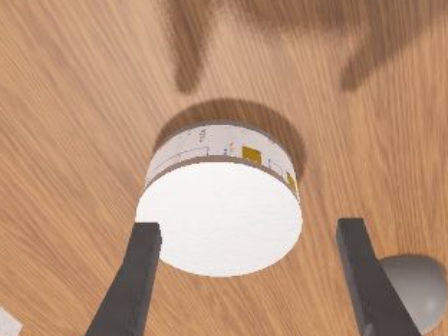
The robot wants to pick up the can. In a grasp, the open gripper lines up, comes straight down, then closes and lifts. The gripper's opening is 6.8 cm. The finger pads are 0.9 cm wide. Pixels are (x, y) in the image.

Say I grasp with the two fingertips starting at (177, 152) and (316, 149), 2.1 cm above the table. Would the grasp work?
No
